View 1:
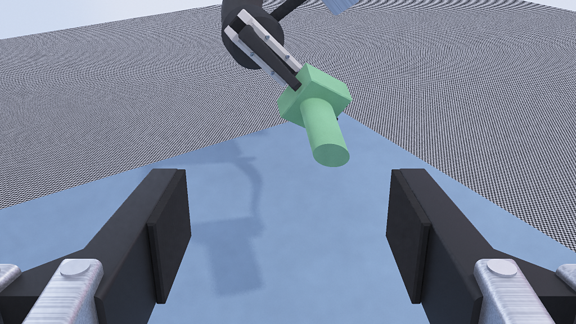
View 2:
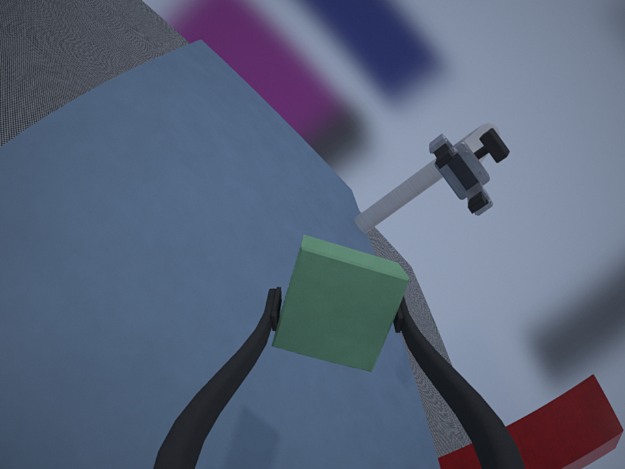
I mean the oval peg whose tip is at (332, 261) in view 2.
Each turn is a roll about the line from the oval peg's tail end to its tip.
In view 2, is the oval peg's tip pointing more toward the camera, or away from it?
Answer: Away
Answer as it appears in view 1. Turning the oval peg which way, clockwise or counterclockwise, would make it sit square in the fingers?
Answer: Clockwise
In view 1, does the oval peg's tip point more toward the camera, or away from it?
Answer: Toward
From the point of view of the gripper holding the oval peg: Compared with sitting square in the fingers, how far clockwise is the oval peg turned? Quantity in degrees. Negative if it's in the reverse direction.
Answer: 15.5
